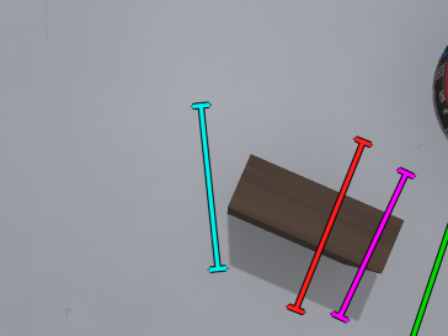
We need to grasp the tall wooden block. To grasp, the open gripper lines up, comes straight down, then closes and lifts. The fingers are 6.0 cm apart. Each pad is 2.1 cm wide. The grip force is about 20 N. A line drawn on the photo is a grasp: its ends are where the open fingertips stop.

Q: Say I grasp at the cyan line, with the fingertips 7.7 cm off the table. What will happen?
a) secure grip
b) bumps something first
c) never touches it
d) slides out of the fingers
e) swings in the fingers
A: d
